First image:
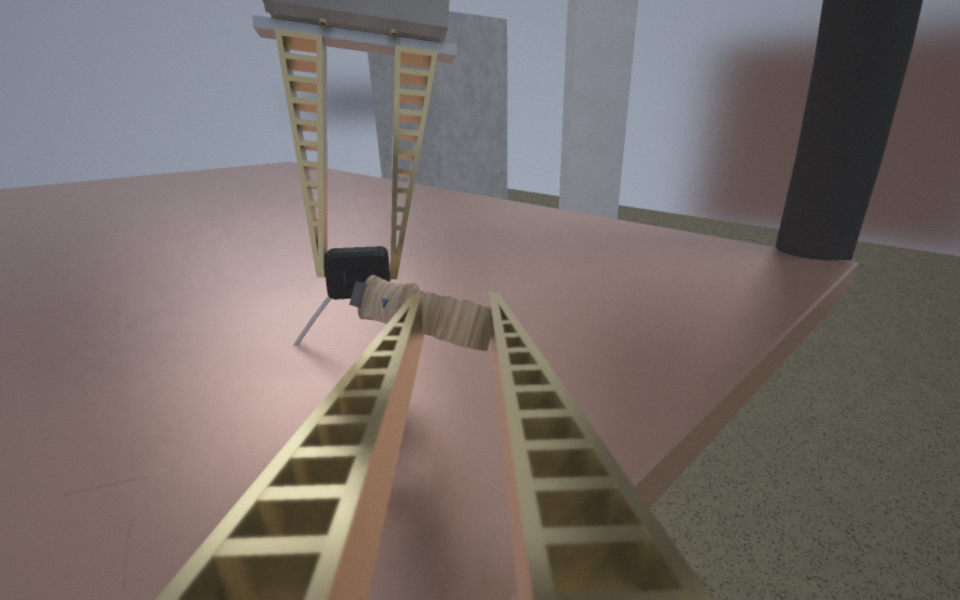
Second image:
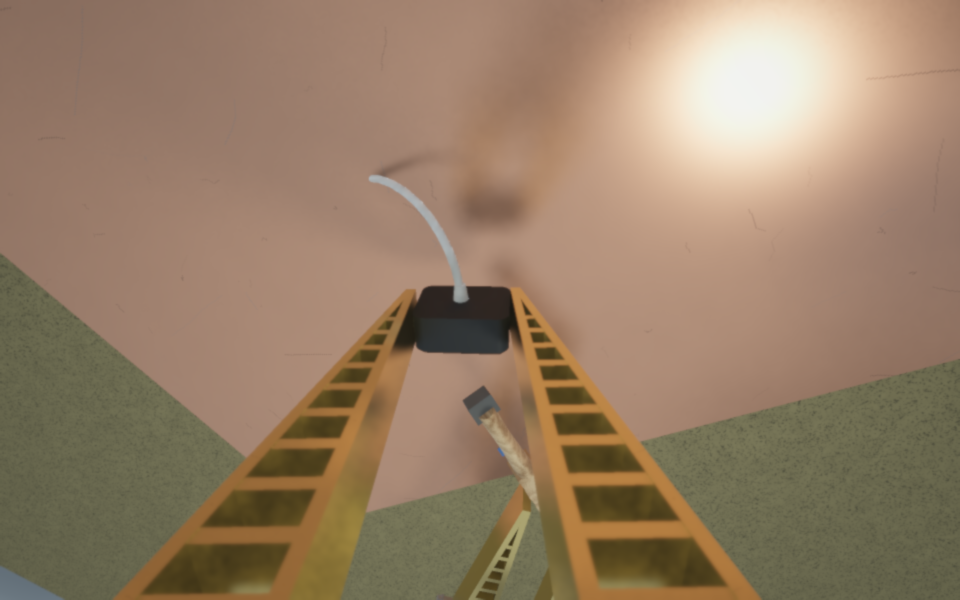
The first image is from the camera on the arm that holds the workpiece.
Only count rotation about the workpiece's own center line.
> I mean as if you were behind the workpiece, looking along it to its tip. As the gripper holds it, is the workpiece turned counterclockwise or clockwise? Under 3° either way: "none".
clockwise
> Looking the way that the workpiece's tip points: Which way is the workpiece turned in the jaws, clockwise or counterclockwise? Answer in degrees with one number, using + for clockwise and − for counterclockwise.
+22
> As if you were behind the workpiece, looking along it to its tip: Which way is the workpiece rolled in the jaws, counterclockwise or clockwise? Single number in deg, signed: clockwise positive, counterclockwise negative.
+22
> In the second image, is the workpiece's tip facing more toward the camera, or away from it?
toward
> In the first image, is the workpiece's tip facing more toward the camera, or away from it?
away
